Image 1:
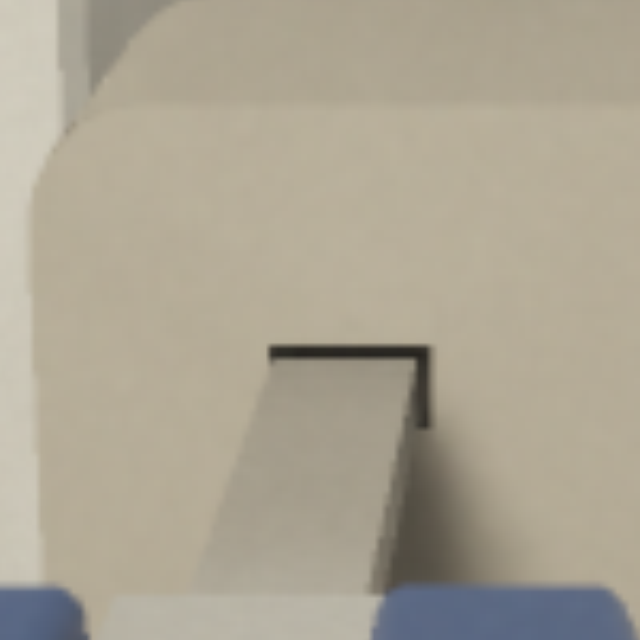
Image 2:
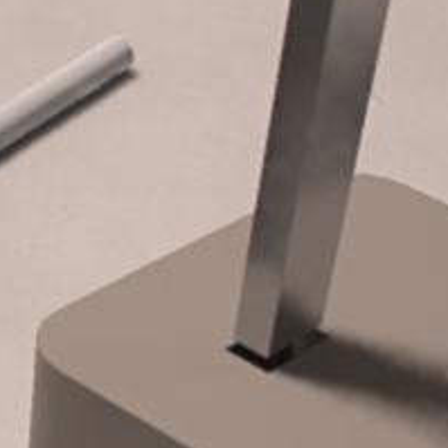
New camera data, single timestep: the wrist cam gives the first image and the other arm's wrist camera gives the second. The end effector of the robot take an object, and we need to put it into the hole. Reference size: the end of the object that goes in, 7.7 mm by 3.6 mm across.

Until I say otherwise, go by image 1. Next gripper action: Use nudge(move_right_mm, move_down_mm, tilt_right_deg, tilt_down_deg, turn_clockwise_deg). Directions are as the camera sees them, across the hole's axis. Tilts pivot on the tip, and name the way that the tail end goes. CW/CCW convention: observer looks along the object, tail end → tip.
nudge(0.2, 0.0, 0, 0, 0)
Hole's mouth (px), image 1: (351, 386)
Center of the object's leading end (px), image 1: (345, 391)
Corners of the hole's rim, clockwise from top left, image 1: (268, 344), (432, 344), (433, 428), (270, 428)
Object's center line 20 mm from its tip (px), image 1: (318, 488)
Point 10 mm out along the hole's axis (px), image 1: (339, 431)
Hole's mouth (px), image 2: (277, 342)
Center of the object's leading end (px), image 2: (278, 331)
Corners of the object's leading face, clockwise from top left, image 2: (233, 338), (288, 306), (322, 324), (267, 357)
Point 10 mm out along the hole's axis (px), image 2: (297, 238)
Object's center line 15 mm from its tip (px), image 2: (308, 169)
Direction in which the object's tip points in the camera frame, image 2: [-0.13, 0.76, 0.64]
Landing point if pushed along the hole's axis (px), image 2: (275, 343)
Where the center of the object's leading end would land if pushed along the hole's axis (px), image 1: (346, 386)
